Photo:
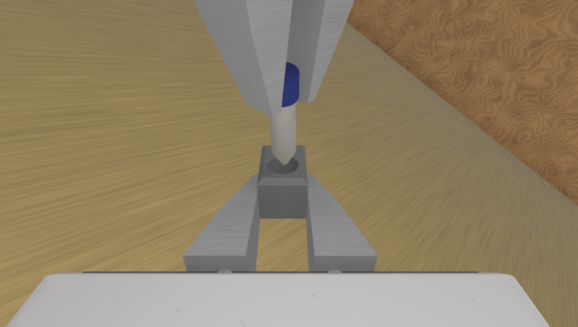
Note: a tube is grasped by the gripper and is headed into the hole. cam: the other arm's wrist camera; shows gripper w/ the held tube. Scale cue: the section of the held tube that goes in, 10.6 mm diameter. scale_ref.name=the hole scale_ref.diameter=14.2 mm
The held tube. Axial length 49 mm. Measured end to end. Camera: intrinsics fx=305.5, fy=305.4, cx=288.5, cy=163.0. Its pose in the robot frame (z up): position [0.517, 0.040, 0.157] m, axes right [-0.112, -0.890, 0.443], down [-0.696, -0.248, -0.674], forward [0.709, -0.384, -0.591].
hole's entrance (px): [283, 164]
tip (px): [284, 162]
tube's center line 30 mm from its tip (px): [282, 114]
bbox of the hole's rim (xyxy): [267, 156, 298, 173]
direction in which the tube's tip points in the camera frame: [0.02, 0.61, 0.79]
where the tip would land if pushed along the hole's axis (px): [284, 165]

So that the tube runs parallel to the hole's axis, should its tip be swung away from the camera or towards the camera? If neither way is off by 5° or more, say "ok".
towards

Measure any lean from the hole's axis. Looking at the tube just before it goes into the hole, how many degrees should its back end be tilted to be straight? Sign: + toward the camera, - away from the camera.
-17°

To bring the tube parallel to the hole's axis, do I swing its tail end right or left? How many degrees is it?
right, 1°

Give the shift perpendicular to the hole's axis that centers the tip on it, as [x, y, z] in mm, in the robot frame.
[0.9, 0.5, -0.4]

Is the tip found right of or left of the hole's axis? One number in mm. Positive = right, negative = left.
1

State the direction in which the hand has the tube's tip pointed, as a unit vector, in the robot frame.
[0.13, -0.47, -0.87]

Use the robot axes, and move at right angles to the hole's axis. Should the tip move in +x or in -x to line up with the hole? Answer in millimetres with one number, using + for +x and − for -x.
1
